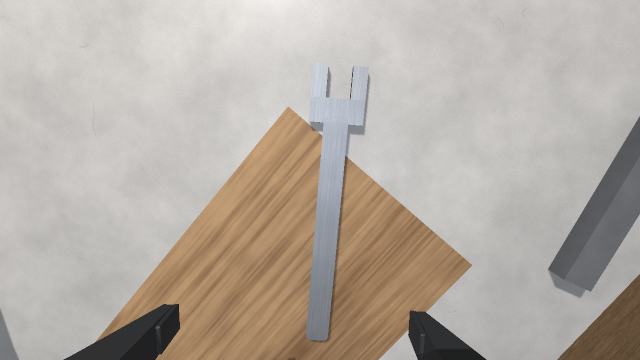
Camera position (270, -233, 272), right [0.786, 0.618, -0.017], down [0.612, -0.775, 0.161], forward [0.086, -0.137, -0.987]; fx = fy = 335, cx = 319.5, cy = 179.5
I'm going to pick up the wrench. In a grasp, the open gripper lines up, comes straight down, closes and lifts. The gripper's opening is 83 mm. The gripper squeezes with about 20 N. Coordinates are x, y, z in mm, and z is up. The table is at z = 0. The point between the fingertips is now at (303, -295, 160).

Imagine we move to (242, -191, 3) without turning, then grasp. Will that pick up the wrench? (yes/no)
no

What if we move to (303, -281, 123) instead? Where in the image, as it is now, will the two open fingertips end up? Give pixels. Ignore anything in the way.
(231, 249) and (409, 254)
